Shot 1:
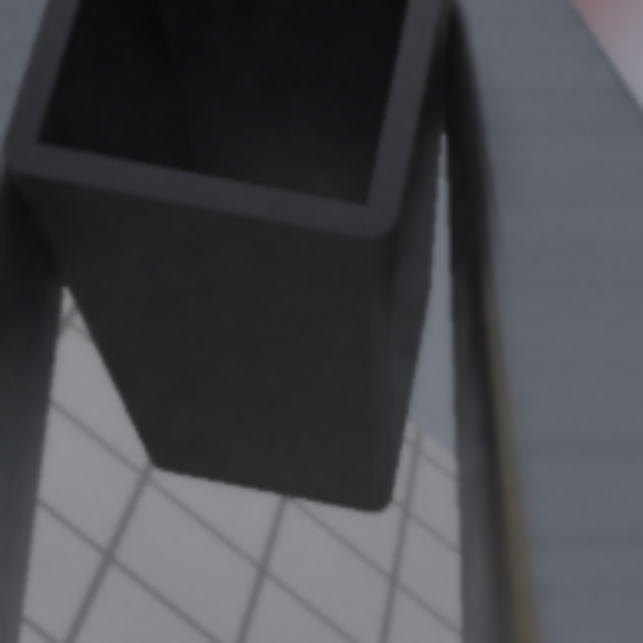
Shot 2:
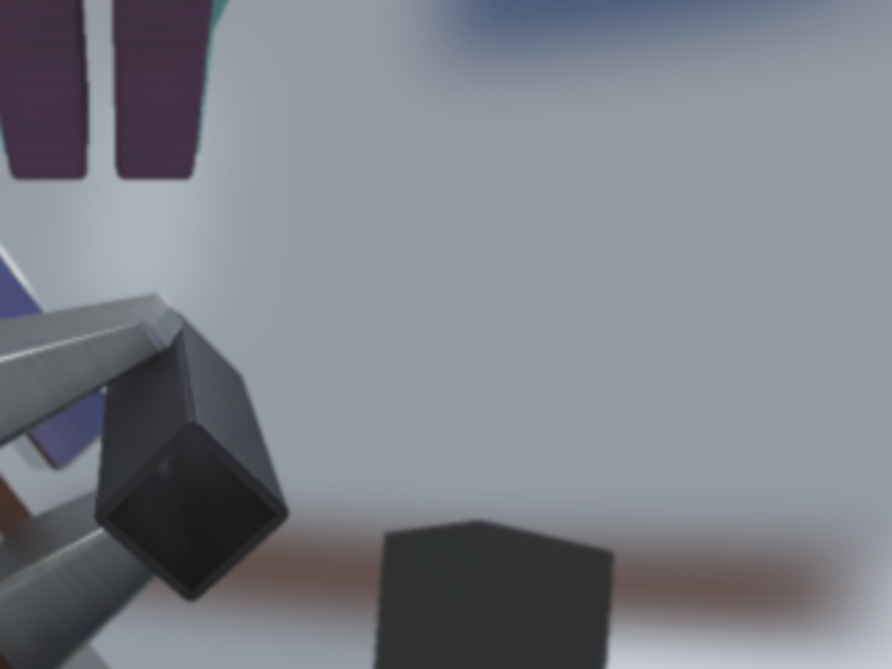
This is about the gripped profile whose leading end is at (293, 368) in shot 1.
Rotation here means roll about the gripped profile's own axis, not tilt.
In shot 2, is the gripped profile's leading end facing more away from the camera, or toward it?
toward
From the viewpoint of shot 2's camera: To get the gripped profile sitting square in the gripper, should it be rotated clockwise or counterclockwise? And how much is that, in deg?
clockwise, 11°
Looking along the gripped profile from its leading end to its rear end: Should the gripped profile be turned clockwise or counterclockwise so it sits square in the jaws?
clockwise
